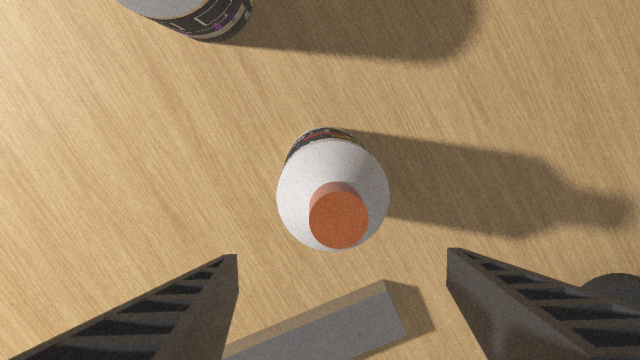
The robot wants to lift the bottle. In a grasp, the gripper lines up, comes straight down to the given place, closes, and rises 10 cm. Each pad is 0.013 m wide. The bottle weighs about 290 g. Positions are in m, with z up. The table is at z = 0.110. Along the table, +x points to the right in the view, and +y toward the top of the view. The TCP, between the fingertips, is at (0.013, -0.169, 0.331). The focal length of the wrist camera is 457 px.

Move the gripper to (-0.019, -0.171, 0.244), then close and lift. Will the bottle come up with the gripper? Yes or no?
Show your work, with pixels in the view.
Open fingertips: (200, 212) and (333, 209)
Their height above the table: 0.134 m
Way in: a finger hits the bottle at (336, 208).
Answer: No
